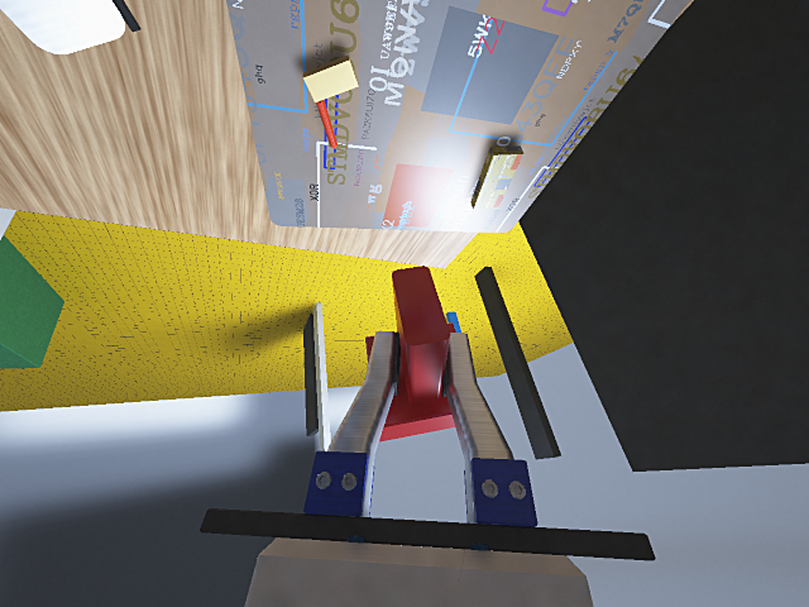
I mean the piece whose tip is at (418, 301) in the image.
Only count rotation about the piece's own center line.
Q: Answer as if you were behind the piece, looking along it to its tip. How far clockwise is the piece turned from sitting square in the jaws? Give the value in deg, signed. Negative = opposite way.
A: +13
